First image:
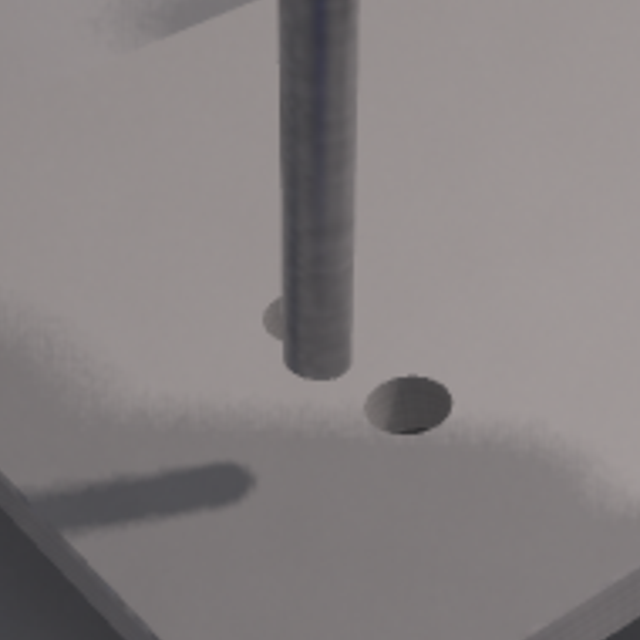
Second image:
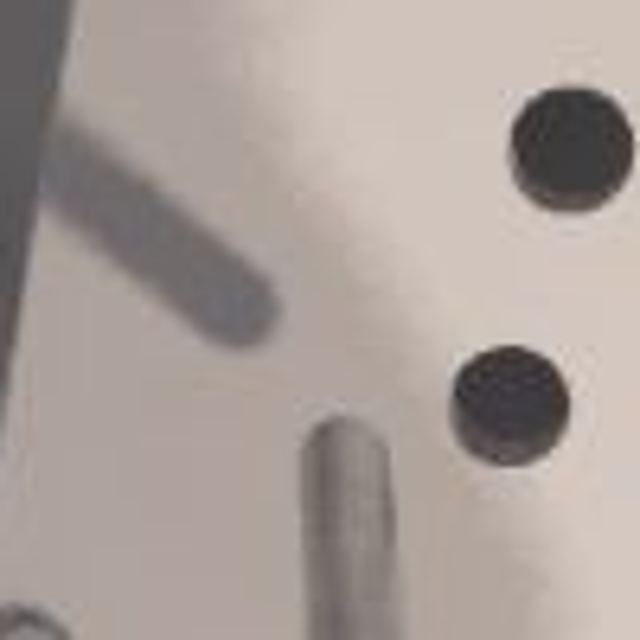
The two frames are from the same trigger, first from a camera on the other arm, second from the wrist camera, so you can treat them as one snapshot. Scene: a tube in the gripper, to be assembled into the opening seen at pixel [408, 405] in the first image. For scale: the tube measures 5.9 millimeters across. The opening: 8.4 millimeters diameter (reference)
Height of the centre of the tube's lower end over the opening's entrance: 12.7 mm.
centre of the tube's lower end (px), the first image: [317, 358]
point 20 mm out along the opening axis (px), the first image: [379, 232]
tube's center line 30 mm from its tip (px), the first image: [318, 47]
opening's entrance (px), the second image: [508, 407]
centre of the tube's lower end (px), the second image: [343, 460]
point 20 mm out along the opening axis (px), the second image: [491, 487]
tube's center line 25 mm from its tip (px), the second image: [356, 617]
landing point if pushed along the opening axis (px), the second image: [361, 410]
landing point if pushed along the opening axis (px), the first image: [340, 464]

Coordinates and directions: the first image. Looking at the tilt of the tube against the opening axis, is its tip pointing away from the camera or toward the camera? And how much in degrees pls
0 deg

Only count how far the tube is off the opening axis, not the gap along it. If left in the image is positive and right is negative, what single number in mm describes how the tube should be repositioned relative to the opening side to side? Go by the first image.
-7.3 mm

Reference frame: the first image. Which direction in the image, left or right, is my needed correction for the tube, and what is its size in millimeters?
Right, 7.3 mm

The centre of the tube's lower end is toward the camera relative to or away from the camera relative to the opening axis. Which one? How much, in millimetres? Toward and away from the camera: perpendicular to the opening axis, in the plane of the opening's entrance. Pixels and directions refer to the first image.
toward, 6.7 mm

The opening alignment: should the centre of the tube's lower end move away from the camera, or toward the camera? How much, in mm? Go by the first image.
away, 6.7 mm

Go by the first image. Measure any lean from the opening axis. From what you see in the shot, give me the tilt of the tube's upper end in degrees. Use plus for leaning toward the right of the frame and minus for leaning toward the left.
9°

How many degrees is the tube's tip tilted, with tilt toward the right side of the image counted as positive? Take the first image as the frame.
-9°

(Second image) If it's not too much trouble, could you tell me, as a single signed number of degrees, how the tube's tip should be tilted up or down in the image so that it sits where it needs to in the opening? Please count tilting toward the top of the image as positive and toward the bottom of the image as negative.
-6°

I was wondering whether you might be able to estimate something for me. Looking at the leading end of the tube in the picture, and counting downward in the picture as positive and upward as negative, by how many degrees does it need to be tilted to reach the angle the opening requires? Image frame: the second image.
+6°
